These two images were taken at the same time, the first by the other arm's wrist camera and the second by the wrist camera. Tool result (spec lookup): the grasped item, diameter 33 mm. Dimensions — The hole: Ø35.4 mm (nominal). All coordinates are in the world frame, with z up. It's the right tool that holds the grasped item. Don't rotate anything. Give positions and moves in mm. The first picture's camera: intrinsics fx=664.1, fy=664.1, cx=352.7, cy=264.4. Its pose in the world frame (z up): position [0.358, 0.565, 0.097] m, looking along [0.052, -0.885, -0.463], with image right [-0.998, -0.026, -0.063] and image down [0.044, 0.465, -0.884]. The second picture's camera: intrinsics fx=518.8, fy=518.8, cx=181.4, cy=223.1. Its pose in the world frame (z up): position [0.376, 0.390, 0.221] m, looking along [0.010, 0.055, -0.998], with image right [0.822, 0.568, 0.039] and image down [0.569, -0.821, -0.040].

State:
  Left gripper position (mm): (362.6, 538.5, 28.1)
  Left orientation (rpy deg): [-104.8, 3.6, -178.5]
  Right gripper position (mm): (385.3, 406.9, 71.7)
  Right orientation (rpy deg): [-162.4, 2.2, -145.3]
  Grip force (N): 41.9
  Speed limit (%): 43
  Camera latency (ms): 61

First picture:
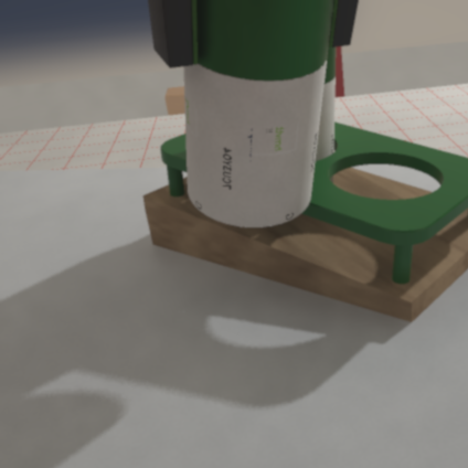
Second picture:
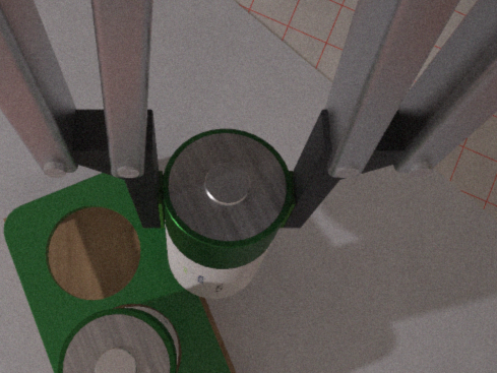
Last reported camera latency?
61 ms
